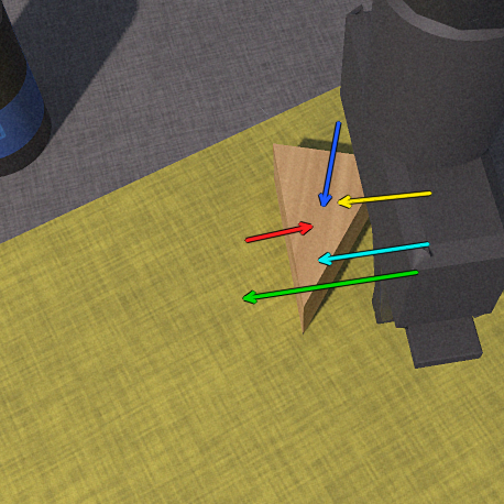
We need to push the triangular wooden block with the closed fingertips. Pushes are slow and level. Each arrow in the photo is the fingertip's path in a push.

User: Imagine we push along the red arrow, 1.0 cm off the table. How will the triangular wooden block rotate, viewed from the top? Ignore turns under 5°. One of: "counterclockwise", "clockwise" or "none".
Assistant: none
